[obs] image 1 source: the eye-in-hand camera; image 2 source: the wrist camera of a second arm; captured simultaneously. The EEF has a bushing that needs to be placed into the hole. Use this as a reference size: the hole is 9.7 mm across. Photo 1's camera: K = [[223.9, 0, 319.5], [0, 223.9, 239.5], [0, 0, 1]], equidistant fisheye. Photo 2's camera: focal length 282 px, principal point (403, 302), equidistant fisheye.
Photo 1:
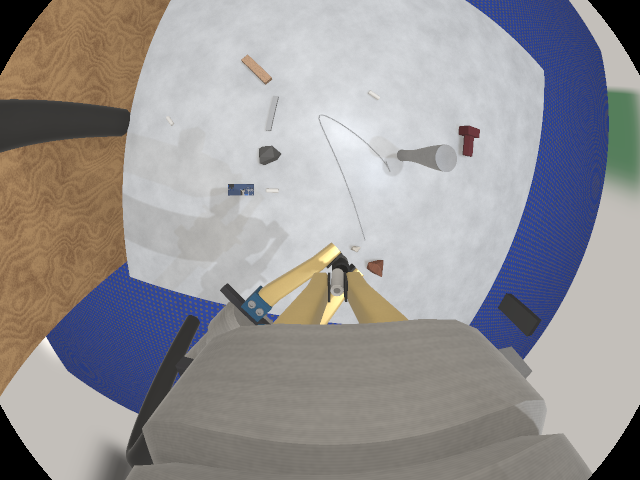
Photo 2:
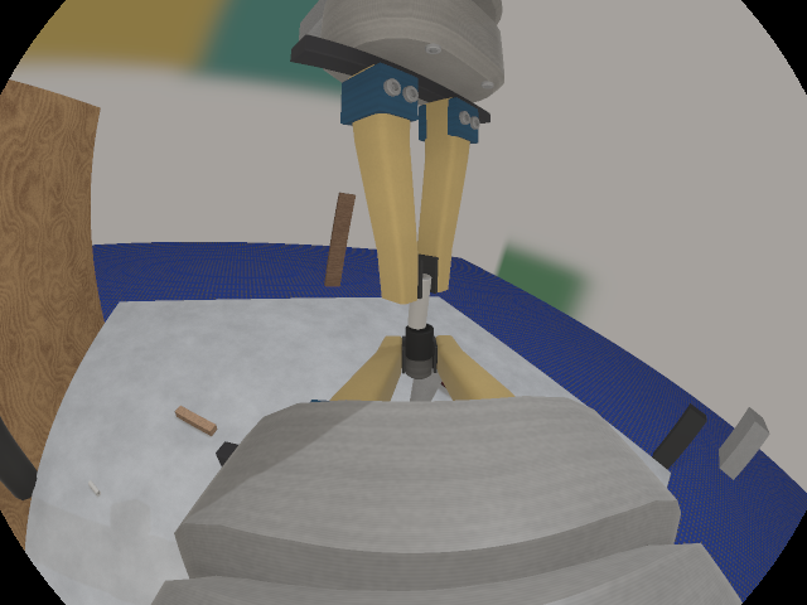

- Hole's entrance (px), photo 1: (341, 271)
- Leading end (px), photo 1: (337, 273)
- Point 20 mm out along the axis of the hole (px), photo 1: (342, 281)
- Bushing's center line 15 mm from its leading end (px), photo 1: (337, 284)
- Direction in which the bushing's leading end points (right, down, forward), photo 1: [0.09, -0.32, 0.95]
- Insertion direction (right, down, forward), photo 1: [0.05, -0.17, 0.98]
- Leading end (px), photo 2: (416, 324)
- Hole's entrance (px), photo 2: (419, 327)
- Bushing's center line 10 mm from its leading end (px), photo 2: (418, 303)
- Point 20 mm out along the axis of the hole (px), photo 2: (419, 283)
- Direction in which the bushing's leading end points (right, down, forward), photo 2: [-0.06, 0.89, 0.45]
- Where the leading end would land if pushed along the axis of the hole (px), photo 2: (416, 329)
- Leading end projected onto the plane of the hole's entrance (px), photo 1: (337, 272)

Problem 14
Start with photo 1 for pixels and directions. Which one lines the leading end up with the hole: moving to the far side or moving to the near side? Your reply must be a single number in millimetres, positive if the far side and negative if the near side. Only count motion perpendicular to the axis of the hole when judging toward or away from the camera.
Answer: 0

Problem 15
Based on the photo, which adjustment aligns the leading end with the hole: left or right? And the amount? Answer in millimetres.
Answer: Right, 3 mm

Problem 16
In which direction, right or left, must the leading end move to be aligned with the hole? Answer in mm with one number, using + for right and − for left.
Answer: +3

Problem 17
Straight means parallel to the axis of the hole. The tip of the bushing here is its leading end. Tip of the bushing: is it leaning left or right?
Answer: Right.

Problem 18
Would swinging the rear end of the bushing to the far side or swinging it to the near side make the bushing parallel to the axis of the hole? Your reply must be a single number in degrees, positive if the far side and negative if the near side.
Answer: -8.1

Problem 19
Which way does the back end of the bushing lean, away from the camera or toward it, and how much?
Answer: Away from the camera, 8.1 degrees.
